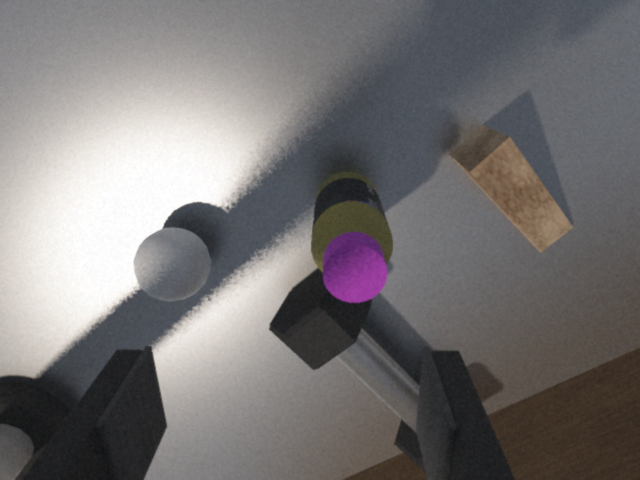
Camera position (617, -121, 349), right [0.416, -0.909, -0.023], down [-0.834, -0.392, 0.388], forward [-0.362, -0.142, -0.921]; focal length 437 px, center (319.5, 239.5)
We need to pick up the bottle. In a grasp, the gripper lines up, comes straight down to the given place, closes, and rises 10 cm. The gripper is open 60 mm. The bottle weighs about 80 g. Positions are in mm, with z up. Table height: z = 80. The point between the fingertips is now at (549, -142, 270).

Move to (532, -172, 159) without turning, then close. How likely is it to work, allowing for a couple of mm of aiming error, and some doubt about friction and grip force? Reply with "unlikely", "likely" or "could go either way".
likely

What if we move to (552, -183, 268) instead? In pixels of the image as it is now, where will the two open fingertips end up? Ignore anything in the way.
(325, 432) and (572, 434)
